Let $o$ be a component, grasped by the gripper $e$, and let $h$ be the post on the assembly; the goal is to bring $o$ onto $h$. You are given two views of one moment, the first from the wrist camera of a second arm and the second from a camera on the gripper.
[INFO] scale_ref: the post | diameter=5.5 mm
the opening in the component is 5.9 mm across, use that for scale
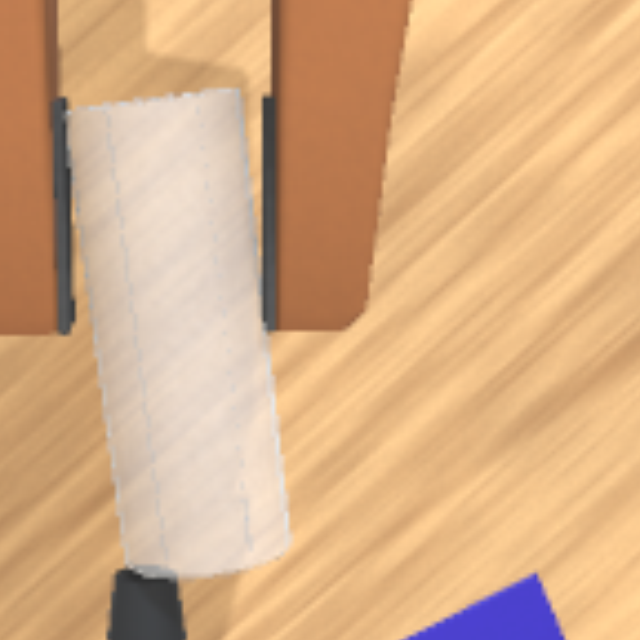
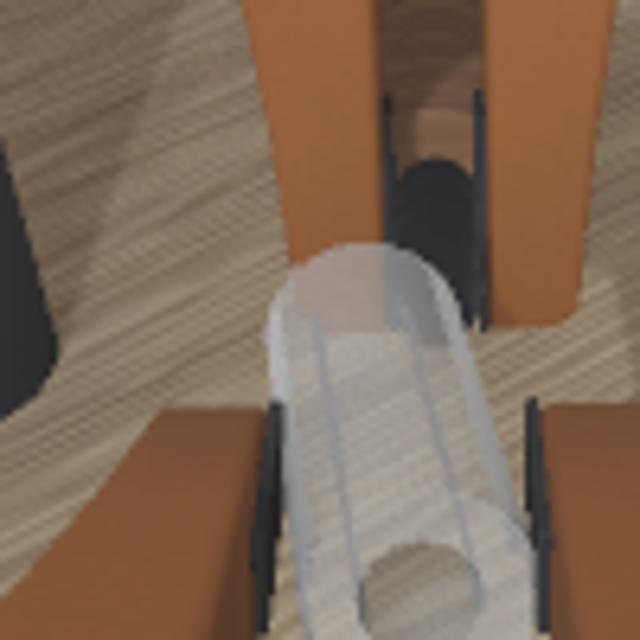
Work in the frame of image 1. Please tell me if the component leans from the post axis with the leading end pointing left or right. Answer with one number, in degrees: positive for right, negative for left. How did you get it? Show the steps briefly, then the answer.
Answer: Leading end at (208, 554)
30 mm back along its center line: (151, 101)
If it were straight, that would be at (204, 97)
The difference has a component of 53.8 px left
At about 15.99 px/mm, that's 53.8 / 15.99 = 3.4 mm
Its back end leans asin(3.4 / 30) = 7° that way, so its leading end points right
So: 7
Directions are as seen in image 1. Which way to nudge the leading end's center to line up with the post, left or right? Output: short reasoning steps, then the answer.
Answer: Leading end at (208, 554), post at (145, 574)
Gap along the axis ≈ 1.3 mm
Pushed straight on, it lands at (208, 572)
Its miss has a component of 62.8 px right
Scale that way ≈ 14.84 px/mm
Offset = 62.8 / 14.84 = 4.2 mm
So: left
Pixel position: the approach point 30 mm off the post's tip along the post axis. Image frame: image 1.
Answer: (137, 119)
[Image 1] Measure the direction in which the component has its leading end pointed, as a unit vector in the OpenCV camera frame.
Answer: [0.13, 0.96, 0.26]
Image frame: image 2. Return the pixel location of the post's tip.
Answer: (436, 316)
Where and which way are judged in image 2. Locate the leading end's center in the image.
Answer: (363, 331)
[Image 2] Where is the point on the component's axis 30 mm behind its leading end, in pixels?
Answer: (420, 597)
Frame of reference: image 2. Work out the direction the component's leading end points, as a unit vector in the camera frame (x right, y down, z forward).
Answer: [-0.09, -0.33, 0.94]
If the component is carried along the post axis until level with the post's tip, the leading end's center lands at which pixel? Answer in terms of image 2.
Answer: (363, 322)
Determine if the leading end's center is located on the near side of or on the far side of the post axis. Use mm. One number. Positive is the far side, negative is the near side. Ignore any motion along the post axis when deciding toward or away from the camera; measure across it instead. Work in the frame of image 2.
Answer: 0.5
